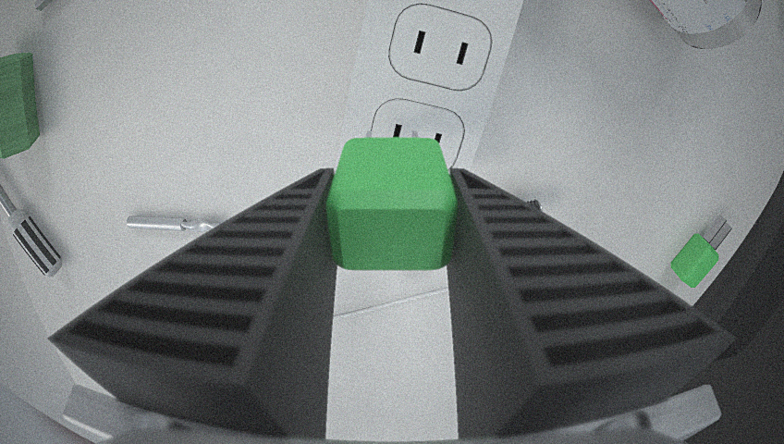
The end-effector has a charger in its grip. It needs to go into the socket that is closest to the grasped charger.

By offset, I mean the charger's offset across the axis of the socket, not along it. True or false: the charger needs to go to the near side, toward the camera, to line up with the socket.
False

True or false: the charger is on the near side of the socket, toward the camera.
True

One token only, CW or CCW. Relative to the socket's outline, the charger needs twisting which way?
CW

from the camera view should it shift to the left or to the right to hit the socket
to the right

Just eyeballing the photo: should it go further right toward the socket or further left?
It should go further right.

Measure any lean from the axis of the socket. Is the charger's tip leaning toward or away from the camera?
It's leaning toward the camera.

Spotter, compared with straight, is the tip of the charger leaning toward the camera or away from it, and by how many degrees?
Toward the camera, 2°

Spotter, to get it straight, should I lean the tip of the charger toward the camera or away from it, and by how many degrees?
Away from the camera, 2°
